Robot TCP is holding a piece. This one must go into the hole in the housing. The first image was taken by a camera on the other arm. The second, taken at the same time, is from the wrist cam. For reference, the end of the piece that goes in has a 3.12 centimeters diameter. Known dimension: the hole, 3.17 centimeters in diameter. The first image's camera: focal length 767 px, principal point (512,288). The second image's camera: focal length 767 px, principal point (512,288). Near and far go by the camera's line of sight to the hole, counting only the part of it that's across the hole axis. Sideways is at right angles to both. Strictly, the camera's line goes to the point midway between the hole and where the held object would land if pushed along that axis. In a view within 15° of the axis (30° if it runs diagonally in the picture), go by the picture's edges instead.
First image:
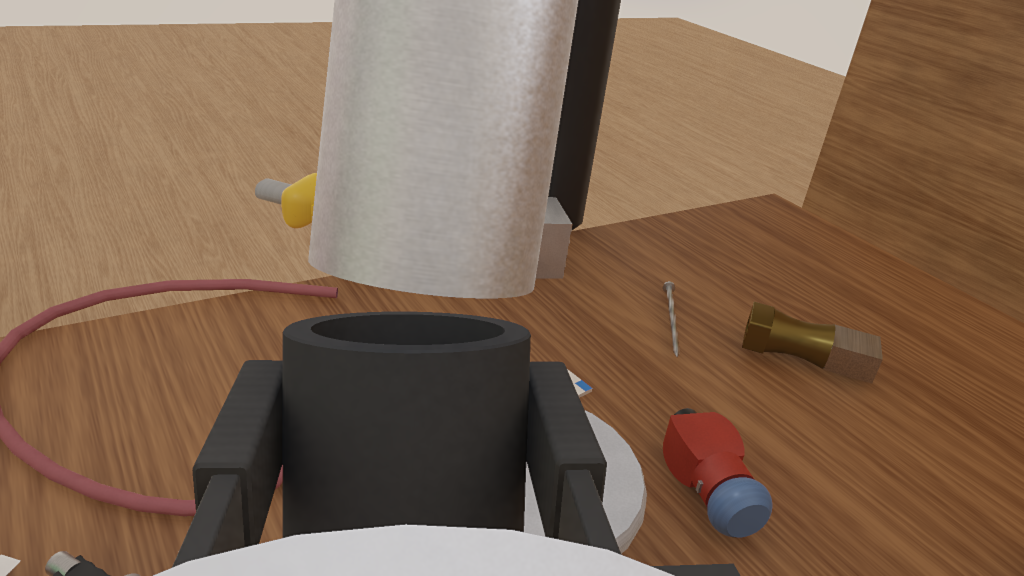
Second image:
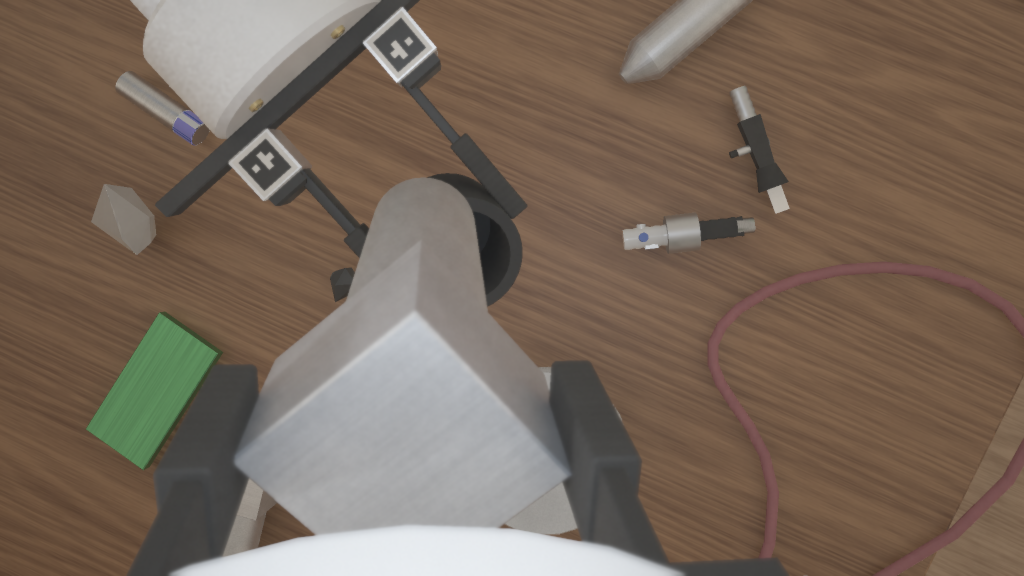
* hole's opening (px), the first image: (409,327)
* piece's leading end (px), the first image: (423,272)
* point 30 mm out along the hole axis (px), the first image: (412,144)
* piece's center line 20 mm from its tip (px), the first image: (441,127)
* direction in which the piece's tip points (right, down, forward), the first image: [-0.14, 0.97, 0.17]
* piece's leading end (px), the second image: (424,227)
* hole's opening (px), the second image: (463,257)
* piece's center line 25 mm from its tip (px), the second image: (422,252)
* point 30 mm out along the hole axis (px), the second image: (479,288)
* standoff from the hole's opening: 11 mm
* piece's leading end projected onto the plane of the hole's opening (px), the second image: (420,218)
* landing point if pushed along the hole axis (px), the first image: (421,349)
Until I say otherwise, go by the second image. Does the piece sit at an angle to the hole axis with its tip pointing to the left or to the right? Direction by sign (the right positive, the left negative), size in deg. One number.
7.1
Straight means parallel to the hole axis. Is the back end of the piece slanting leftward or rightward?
It slants leftward.
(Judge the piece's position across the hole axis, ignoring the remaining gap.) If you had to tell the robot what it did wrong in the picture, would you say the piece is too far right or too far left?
I'd say it's too far left.
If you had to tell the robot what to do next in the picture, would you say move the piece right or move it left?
I'd say move it right.
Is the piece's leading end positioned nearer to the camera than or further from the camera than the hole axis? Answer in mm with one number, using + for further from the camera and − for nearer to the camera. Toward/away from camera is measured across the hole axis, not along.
-18
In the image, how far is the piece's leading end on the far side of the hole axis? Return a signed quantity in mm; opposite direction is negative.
-18
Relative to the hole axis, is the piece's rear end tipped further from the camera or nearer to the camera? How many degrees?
3.0° nearer
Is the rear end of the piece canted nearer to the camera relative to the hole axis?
yes
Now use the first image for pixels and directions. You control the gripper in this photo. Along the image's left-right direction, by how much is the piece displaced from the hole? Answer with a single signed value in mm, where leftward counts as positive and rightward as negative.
-2 mm
